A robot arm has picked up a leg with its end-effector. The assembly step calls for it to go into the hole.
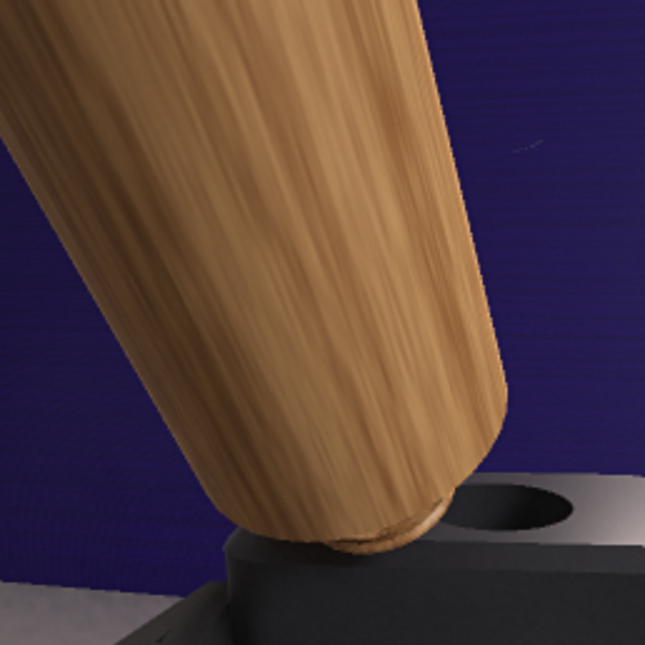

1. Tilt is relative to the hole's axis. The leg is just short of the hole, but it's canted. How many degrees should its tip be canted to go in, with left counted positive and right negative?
+12°

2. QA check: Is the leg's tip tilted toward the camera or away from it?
The tip is tilted 30° away from the camera.

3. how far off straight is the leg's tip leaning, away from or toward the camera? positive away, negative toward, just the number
+30°

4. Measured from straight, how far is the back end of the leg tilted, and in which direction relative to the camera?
30°, toward the camera

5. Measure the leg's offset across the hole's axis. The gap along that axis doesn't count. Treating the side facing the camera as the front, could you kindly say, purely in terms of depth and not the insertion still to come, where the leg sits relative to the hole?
In front of it

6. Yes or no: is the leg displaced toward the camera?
Yes

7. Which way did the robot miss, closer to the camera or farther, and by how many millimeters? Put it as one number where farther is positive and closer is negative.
-9.0 mm

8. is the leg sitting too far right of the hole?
no
